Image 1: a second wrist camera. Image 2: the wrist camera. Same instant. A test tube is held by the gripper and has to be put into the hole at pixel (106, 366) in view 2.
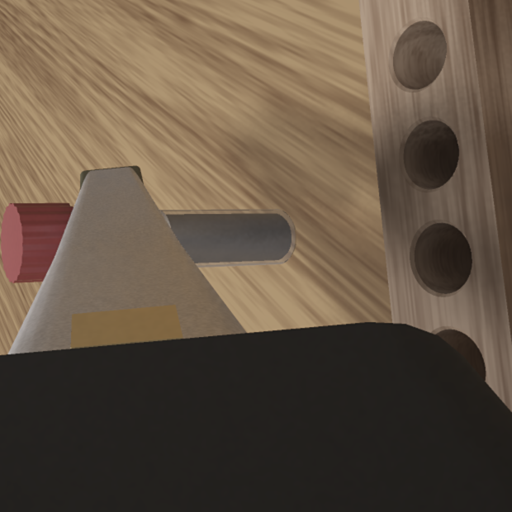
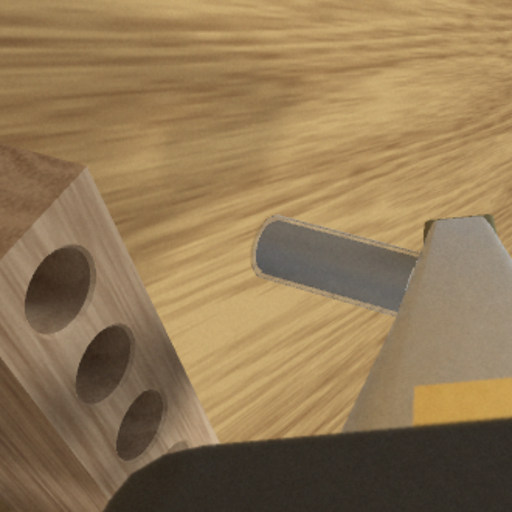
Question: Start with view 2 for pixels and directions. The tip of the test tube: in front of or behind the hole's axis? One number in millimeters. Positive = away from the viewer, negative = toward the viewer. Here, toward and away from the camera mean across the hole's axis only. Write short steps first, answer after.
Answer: View 2: tip at (266, 245), hole at (106, 366)
View 1: tip at (280, 236), hole at (439, 258)
Let g be the gap along the axis, d the offset away from view 2's camera, and s the offset downward in view 2
s ≈ -33.1 mm
In view 2 it looks 21.2 mm out along the axis: 0.84 g + 0.54 d + 0.06 s = 21.2
In view 1 it looks -7.0 mm across the axis (down is positive): -0.84 d - 0.54 s = -7.0
Solving: g = 8.6 mm, d = 29.6 mm
Answer: 29.6

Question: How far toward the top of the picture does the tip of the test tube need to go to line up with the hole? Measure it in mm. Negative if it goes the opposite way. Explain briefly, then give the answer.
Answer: Tip at (266, 245), hole at (106, 366)
Gap along the axis ≈ 8.6 mm
Pushed straight in, it lands at (233, 236)
Its miss has a component of 160.2 px toward the top of the picture
Scale that way ≈ 4.83 px/mm
Offset = 160.2 / 4.83 = 33.2 mm
Answer: -33.2

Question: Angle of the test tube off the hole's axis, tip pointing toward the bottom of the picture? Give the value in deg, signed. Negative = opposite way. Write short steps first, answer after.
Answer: Tip at (266, 245)
30 mm back along its center line: (387, 279)
If it were straight, that would be at (387, 279)
The difference has a component of 0.6 px toward the top of the picture
At about 4.62 px/mm, that's 0.6 / 4.62 = 0.1 mm
Its tail end leans asin(0.1 / 30) = 0° that way
Answer: 0
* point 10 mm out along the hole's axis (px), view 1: (404, 259)
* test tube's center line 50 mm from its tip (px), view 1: (109, 240)
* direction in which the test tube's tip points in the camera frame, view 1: [0.93, 0.00, 0.37]
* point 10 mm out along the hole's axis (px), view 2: (151, 381)
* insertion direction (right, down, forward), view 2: [-0.93, -0.25, 0.27]
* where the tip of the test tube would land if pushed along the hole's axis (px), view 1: (307, 236)
